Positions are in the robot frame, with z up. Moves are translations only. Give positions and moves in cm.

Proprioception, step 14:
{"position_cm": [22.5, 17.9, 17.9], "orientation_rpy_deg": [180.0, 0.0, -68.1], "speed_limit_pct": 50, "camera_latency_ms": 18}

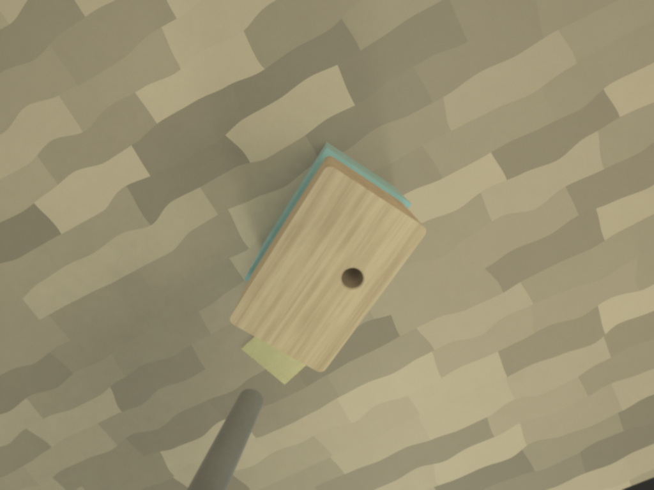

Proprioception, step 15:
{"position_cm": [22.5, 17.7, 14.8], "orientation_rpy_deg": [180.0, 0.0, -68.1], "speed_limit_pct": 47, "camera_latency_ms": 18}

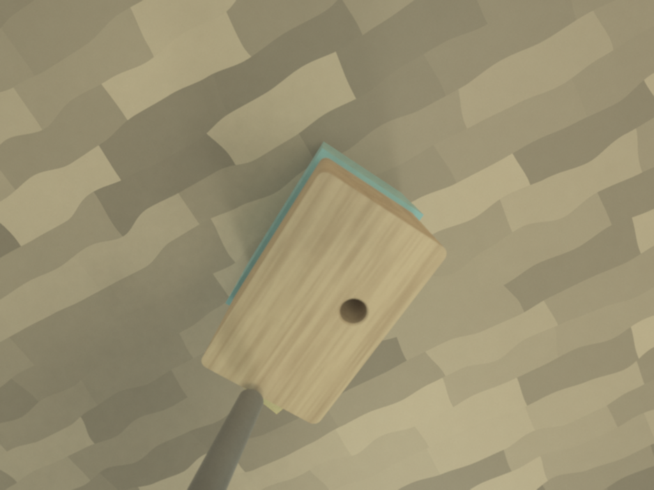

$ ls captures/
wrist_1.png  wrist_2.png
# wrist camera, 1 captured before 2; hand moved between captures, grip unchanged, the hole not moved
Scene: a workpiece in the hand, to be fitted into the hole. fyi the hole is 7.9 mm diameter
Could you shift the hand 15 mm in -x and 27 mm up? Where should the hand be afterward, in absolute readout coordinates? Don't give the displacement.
[21.0, 17.7, 17.5]
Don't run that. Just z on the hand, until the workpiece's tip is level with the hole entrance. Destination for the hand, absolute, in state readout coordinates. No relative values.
[22.5, 17.7, 14.4]
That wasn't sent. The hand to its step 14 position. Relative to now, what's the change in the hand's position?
[0.0, 0.2, 3.1]
